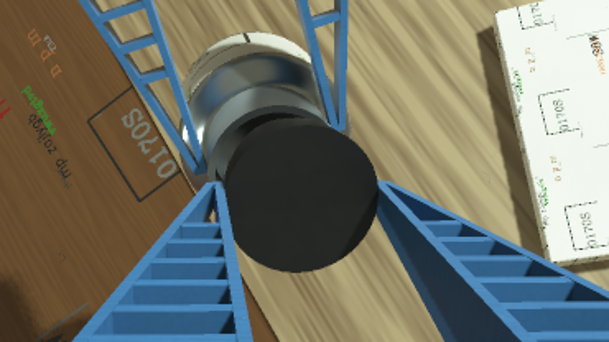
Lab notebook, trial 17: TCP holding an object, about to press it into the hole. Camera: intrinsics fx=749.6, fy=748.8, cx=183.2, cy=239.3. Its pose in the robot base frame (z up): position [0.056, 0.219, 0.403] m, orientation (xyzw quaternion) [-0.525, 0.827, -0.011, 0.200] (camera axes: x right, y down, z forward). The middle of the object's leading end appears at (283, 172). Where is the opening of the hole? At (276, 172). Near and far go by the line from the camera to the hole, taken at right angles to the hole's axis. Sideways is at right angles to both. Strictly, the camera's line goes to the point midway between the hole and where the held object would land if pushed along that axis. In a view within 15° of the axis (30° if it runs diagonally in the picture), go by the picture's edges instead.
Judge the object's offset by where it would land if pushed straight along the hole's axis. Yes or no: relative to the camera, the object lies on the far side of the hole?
No
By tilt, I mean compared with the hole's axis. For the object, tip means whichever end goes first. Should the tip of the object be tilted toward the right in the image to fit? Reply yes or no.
yes
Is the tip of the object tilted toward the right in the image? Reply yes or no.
no
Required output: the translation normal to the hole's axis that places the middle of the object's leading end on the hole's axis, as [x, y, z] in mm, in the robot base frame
[-2.8, 2.3, -2.4]
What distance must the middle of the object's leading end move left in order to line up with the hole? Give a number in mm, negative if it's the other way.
1.8
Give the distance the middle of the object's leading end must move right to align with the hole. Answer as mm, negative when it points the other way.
-1.8
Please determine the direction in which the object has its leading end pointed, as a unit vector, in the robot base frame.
[0.65, 0.05, -0.76]
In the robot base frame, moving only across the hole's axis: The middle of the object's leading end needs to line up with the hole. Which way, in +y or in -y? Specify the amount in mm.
+y, 2.3 mm
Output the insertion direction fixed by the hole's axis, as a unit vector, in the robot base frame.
[0.66, 0.00, -0.76]
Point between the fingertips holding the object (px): (297, 193)
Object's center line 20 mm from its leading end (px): (298, 197)
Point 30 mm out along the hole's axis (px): (291, 213)
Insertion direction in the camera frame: [0.00, -0.39, 0.92]
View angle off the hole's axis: 19.4°
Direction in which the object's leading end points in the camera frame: [-0.04, -0.37, 0.93]
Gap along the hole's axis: 12.5 mm
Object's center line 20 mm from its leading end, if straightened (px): (295, 199)
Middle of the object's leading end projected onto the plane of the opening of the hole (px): (278, 157)
